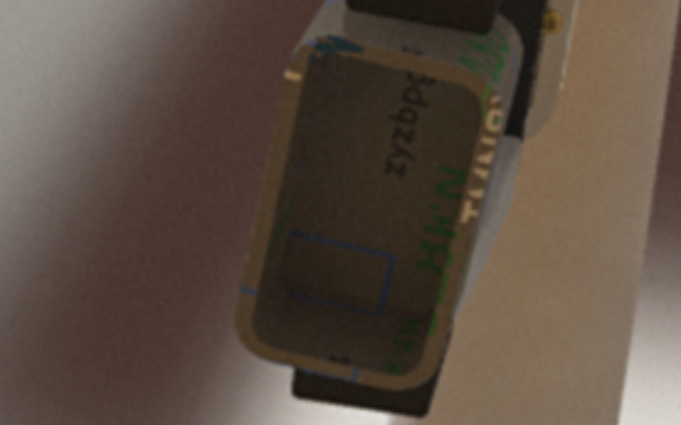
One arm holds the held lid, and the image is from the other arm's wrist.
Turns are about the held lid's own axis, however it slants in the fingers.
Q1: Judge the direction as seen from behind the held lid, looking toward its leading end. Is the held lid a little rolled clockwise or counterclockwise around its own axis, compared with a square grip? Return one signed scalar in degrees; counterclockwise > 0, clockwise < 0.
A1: +4.1
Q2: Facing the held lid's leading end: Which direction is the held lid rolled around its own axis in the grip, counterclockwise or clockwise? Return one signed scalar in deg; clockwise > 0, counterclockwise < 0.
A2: +4.1
